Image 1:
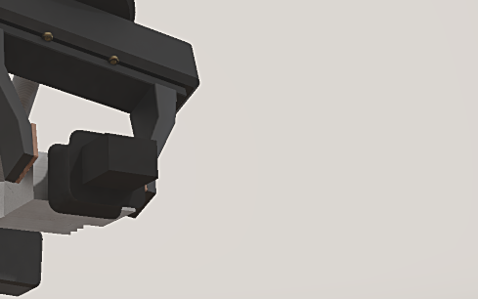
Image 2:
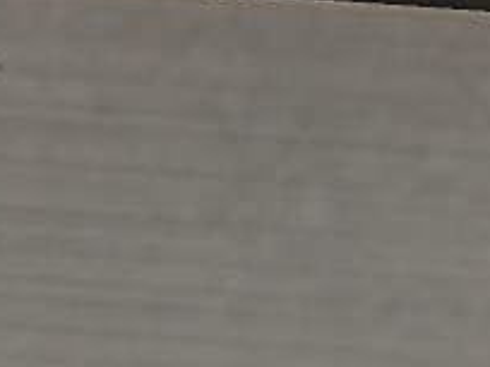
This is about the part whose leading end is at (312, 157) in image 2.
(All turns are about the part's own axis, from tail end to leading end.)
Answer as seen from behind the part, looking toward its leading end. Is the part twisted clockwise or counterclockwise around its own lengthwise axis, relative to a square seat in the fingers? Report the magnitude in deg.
9° clockwise
